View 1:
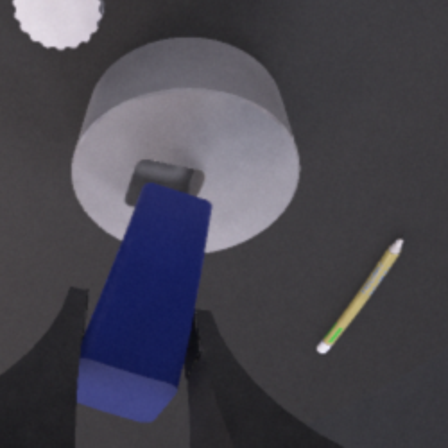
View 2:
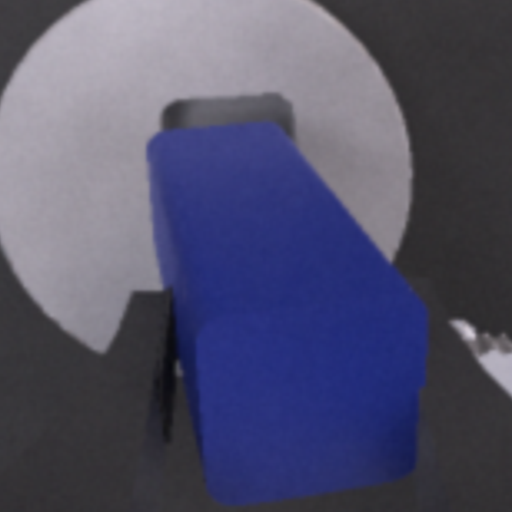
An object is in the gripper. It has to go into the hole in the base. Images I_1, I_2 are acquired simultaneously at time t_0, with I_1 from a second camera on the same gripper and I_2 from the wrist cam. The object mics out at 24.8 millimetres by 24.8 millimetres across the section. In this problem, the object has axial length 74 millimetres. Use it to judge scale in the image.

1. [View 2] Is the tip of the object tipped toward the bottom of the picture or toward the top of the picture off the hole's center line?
Up
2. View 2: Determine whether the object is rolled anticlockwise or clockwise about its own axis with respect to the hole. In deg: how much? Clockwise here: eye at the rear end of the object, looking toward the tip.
1° clockwise
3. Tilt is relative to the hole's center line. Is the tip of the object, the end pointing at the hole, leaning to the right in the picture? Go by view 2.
No
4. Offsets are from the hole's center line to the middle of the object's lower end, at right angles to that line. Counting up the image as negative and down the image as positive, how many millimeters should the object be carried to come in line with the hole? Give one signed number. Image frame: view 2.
-1.8 mm
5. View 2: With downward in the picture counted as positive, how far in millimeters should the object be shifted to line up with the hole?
-1.8 mm
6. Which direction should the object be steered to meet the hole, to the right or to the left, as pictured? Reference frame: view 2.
It should be steered to the right.
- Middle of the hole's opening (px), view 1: (164, 189)
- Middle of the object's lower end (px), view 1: (169, 216)
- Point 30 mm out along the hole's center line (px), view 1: (160, 249)
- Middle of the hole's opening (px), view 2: (230, 162)
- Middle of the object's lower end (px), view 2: (219, 192)
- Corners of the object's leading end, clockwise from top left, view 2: (144, 132), (284, 119), (289, 247), (155, 261)
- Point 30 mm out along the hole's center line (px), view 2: (228, 205)
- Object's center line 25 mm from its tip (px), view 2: (241, 242)
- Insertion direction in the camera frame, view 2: [0.03, -0.10, 0.99]
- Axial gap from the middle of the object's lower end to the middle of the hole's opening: 15.4 mm
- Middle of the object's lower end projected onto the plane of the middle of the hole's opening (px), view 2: (220, 170)
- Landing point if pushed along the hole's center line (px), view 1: (170, 187)
